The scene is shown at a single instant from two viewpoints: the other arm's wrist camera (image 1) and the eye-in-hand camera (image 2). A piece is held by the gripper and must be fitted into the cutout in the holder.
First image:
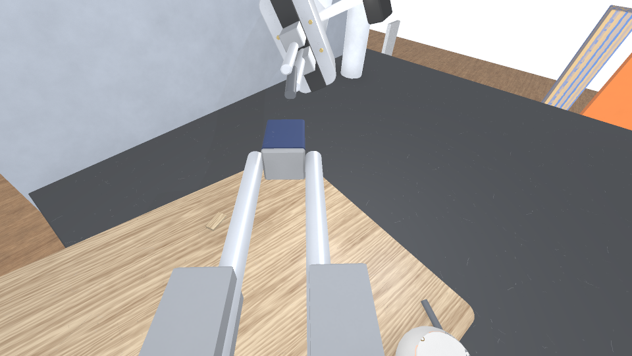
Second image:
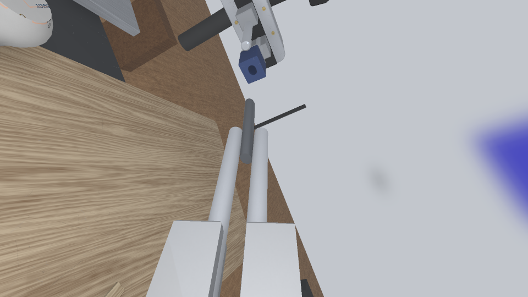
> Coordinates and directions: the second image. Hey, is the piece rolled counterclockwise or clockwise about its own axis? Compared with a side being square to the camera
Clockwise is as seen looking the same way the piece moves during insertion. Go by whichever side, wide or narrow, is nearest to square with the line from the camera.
counterclockwise

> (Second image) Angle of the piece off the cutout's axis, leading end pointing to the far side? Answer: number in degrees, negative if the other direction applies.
0

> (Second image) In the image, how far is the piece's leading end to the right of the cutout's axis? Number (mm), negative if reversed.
0

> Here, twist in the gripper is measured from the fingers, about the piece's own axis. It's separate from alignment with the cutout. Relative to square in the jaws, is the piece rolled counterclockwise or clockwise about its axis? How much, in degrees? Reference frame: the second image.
24 degrees counterclockwise
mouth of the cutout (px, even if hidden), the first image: (286, 134)
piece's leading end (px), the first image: (290, 94)
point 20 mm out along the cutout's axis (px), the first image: (288, 118)
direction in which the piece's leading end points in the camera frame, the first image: [0.04, 0.65, -0.76]
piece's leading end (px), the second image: (250, 103)
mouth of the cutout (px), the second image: (252, 70)
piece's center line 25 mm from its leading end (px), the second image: (248, 122)
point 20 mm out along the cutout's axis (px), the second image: (251, 79)
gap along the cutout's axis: 60 mm
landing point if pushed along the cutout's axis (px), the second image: (252, 70)
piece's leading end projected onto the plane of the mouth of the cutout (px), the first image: (286, 134)
